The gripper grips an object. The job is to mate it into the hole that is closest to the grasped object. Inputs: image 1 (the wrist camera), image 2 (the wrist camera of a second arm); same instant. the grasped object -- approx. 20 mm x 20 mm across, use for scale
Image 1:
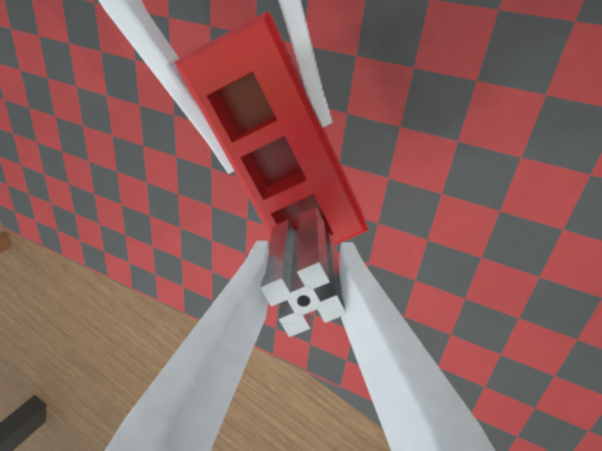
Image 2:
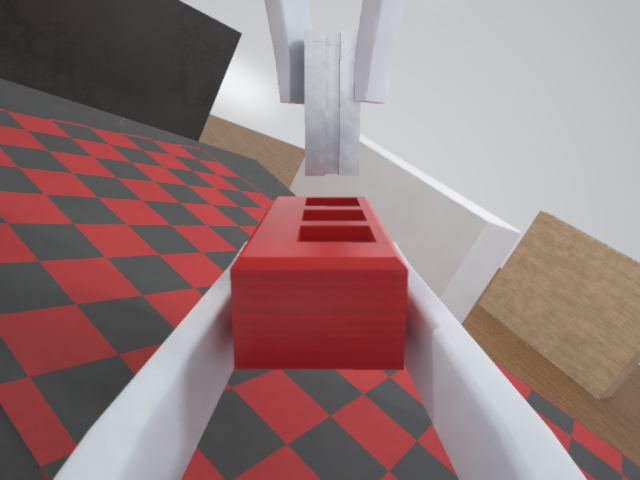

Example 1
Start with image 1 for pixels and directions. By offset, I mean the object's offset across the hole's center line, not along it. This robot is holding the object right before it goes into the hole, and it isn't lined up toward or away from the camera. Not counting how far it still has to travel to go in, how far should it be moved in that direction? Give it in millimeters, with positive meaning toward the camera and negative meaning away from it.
+1.5 mm
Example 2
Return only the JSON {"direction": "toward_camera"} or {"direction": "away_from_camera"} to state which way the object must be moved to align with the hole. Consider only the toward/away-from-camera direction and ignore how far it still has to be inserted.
{"direction": "toward_camera"}
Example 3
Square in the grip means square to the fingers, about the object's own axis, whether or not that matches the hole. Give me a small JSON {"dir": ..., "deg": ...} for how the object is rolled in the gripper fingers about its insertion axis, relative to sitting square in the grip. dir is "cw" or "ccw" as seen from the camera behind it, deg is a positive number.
{"dir": "ccw", "deg": 27}
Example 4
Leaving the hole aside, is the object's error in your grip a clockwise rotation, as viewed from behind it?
No
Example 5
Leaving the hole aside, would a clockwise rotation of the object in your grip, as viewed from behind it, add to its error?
No
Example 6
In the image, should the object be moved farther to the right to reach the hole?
No
